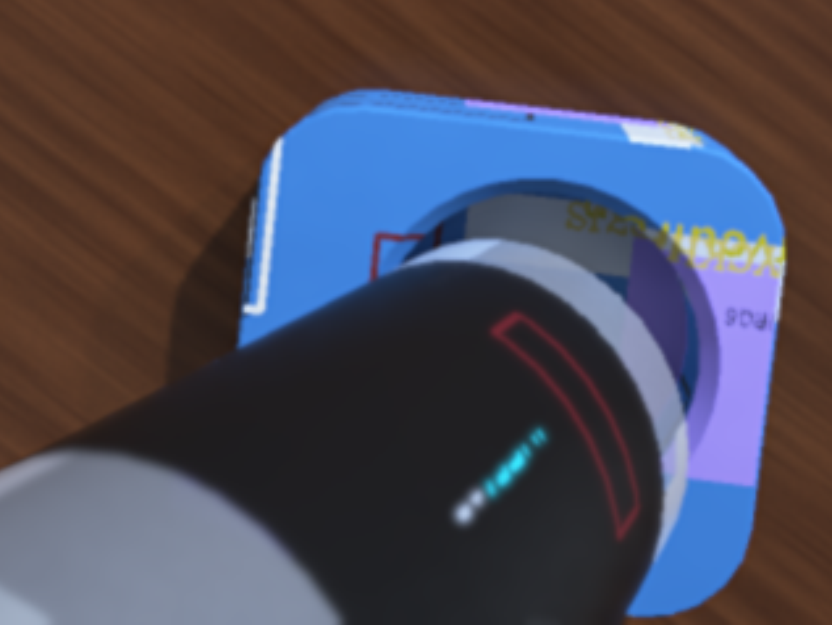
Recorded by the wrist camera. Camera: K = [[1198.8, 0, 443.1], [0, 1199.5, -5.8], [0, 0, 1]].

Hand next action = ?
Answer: Tilt the held can's tail end 22° to the right and 2° further from the camera, pivoting on its leading end. Shift the held can 3.0 mm to the right. Then push it straight in.
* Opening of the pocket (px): (536, 359)
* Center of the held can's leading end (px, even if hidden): (511, 417)
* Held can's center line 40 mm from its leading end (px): (306, 612)
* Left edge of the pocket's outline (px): (372, 364)
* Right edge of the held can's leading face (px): (671, 434)
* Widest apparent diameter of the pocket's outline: 331 px
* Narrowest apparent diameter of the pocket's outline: 322 px
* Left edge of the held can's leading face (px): (368, 402)
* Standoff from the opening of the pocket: 17.2 mm
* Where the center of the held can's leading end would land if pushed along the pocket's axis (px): (510, 359)
